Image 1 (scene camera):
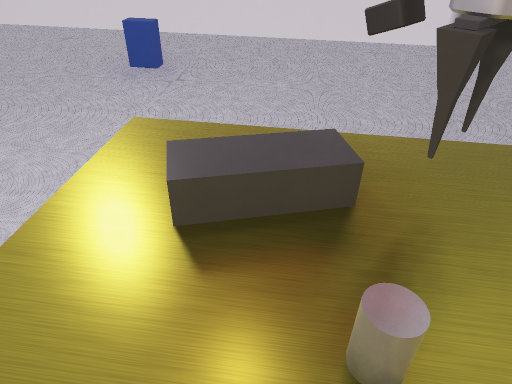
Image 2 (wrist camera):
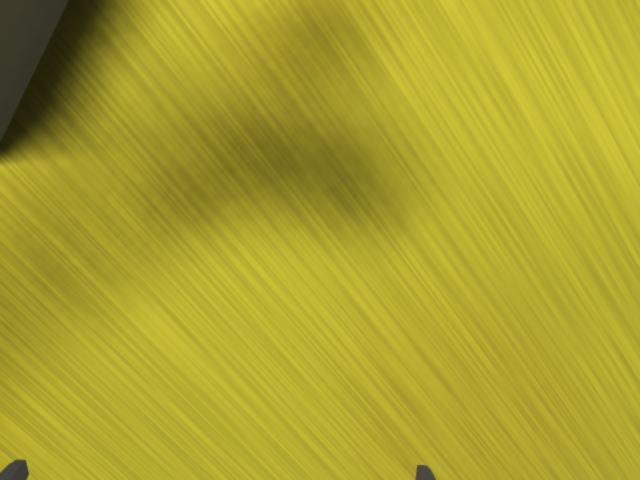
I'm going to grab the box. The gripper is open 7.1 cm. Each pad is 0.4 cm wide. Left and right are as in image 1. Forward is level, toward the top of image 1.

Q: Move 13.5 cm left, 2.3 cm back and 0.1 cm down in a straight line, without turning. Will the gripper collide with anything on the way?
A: No
